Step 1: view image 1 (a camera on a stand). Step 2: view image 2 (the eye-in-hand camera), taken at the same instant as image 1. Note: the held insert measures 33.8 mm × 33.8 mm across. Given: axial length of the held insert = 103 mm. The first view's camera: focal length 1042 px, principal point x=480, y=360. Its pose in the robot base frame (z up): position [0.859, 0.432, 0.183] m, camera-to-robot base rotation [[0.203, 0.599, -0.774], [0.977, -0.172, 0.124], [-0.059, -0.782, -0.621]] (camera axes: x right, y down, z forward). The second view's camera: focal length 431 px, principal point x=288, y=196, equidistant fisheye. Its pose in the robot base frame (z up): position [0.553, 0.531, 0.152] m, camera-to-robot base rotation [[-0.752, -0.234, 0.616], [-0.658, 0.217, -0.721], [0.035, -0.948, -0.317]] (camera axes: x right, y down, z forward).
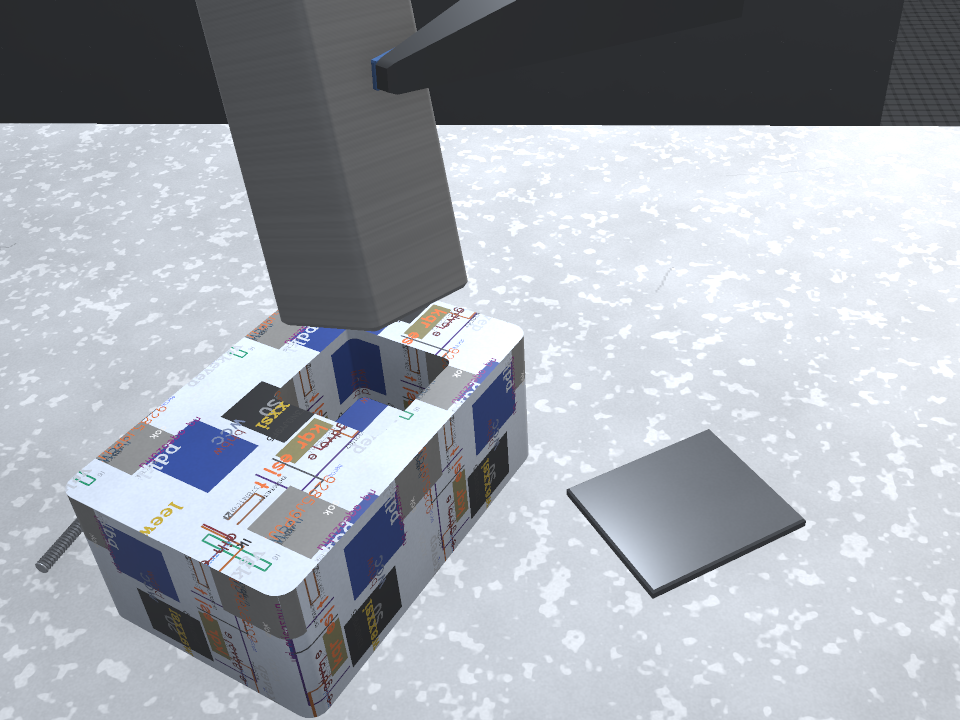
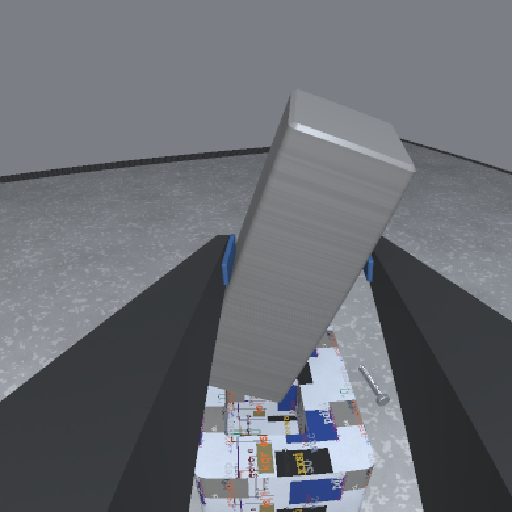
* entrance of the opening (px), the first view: x=362, y=378
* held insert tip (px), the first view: x=375, y=305
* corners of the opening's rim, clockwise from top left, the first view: x=270, y=396, x=349, y=326, x=452, y=360, x=377, y=438
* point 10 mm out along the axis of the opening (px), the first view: x=357, y=348
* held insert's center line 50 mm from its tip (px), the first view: x=326, y=96
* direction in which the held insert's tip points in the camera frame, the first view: [0.19, 0.93, 0.32]
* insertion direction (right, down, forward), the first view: [0.06, 0.78, 0.62]
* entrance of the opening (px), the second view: x=264, y=406
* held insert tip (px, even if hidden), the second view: x=242, y=361
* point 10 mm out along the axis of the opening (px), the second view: x=264, y=390
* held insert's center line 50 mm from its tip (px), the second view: x=284, y=270
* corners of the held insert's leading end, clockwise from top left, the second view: x=211, y=322, x=282, y=342, x=278, y=402, x=197, y=381
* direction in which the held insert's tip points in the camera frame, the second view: [-0.34, 0.82, 0.46]
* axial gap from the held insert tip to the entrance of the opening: 26 mm
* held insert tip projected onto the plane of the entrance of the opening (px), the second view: x=244, y=406
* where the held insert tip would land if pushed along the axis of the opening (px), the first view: x=388, y=389
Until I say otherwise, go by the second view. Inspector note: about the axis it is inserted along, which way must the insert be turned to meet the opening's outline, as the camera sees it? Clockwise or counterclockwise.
counterclockwise
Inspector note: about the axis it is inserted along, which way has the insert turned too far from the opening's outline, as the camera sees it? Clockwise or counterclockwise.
clockwise
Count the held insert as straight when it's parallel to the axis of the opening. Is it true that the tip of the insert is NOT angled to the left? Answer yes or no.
no
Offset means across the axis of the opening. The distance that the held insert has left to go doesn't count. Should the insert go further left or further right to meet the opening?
right
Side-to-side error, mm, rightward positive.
-9 mm
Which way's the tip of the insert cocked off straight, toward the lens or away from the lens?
Away
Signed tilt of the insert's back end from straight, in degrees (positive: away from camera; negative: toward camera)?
-12.0°
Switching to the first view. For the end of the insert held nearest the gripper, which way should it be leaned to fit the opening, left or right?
right
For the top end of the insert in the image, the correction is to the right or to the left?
right
